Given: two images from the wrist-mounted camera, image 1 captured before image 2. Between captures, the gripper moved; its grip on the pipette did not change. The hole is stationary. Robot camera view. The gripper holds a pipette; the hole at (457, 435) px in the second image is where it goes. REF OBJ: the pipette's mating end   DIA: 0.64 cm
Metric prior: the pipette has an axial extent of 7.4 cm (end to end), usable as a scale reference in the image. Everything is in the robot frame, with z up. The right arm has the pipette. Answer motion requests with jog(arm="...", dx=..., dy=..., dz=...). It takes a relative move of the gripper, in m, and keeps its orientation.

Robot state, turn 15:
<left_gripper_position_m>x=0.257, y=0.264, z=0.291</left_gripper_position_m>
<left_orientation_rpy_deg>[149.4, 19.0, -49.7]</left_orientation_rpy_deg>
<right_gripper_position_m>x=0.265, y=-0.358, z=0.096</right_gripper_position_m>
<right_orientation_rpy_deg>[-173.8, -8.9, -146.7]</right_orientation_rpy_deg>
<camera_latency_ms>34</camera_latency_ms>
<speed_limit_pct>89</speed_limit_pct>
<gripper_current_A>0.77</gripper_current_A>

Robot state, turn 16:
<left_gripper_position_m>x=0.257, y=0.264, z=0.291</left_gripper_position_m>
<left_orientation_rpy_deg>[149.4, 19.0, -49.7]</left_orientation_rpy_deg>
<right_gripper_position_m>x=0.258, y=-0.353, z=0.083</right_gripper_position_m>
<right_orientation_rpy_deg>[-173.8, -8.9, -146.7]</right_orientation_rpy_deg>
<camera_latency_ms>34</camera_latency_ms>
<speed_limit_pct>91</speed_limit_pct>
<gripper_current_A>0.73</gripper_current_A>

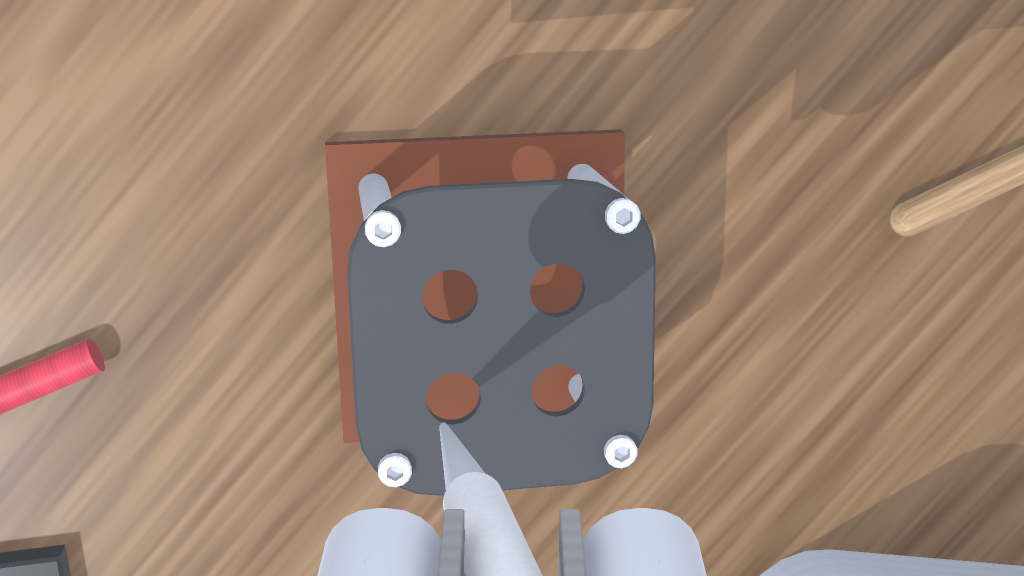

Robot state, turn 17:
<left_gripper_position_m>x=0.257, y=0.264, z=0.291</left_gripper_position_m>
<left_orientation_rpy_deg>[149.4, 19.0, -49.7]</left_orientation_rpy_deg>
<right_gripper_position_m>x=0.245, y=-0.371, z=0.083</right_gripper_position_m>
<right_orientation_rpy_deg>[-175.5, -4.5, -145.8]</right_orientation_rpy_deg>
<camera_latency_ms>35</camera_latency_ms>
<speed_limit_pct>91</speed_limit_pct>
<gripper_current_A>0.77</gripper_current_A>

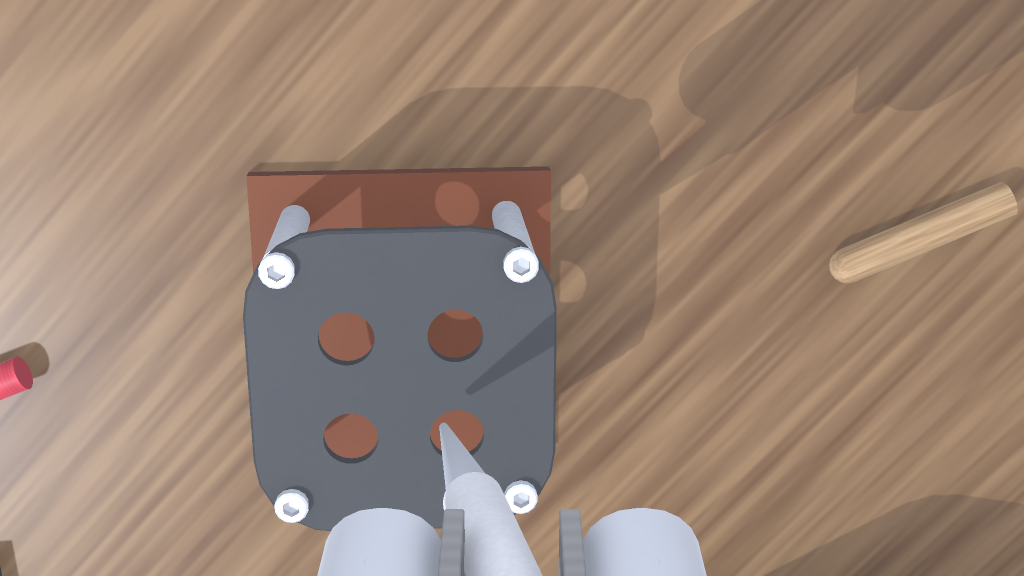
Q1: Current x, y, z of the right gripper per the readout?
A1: x=0.245, y=-0.371, z=0.083
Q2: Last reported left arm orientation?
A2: [149.4, 19.0, -49.7]
